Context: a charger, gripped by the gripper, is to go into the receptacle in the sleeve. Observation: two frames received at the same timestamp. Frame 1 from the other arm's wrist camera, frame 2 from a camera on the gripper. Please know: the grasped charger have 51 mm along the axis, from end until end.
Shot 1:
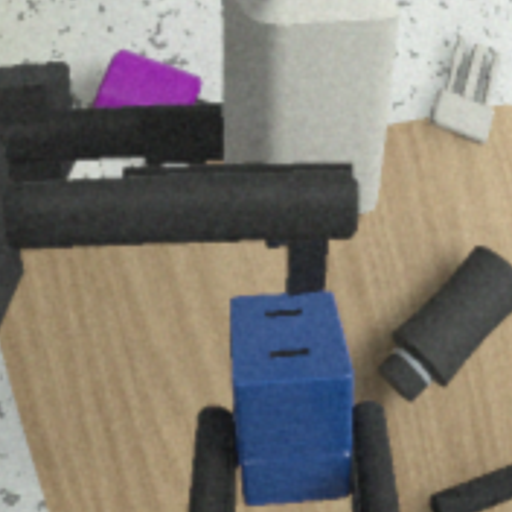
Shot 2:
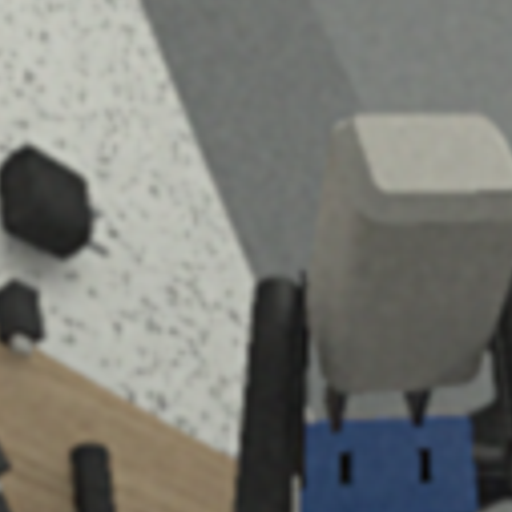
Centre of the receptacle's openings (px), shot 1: (286, 332)
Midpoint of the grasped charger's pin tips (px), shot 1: (293, 268)
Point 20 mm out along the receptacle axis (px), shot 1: (283, 228)
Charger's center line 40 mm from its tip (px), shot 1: (304, 46)
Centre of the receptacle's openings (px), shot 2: (385, 466)
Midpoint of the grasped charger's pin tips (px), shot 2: (372, 415)
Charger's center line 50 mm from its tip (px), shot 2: (434, 154)
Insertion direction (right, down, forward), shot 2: [0.01, 0.74, 0.67]
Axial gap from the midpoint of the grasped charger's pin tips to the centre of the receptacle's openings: 11.8 mm
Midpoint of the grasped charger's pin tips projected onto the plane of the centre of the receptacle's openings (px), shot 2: (375, 458)
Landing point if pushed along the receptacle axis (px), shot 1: (295, 326)

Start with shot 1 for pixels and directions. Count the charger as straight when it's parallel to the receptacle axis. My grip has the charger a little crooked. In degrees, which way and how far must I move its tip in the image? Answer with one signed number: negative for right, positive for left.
-3°

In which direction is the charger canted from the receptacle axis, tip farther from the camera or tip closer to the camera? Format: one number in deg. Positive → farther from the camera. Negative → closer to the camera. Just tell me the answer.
11

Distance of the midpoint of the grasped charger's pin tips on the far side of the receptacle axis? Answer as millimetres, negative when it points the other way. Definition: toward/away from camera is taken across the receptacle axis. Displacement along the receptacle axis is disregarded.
1.6

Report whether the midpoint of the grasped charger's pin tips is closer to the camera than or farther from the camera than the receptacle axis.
Farther

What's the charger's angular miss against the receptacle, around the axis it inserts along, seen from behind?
12 degrees counterclockwise

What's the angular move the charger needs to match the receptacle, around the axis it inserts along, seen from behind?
12 degrees clockwise

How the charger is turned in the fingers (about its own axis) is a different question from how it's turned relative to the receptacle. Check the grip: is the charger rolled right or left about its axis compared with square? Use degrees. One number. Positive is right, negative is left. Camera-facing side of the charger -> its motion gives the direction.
12

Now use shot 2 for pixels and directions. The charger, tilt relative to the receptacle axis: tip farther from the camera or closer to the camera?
Closer

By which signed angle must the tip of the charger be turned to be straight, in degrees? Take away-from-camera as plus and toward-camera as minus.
+2°
